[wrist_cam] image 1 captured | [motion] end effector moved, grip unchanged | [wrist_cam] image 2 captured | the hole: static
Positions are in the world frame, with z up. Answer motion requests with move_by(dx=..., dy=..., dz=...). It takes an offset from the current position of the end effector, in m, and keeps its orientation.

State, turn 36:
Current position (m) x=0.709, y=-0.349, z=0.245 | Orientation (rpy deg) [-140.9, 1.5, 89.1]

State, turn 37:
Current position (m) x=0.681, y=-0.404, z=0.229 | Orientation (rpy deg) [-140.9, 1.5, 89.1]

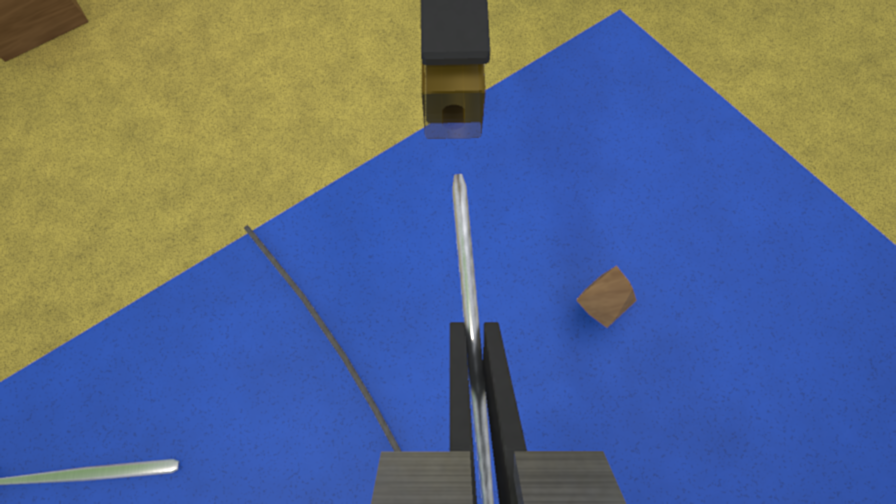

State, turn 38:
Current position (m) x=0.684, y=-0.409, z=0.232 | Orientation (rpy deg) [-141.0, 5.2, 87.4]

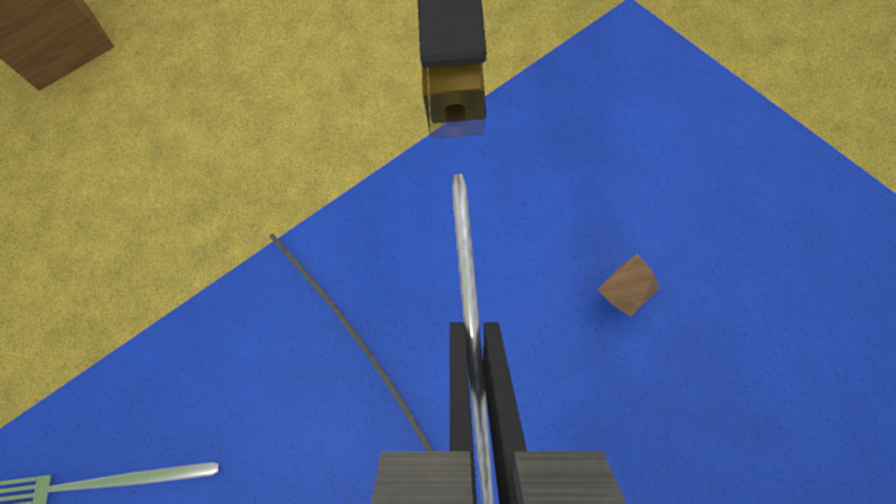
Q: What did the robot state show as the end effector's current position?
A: x=0.684, y=-0.409, z=0.232
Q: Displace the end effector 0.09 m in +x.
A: move_by(dx=0.090, dy=0.000, dz=0.000)
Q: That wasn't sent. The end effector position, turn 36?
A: x=0.709, y=-0.349, z=0.245
